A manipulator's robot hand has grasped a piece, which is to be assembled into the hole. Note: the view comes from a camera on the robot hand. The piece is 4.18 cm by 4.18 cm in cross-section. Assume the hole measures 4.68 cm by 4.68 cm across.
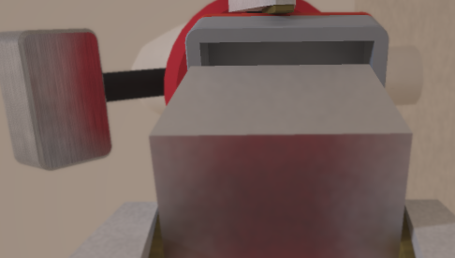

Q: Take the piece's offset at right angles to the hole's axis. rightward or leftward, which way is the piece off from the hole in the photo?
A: leftward

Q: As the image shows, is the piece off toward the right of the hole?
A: No

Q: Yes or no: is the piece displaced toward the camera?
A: Yes
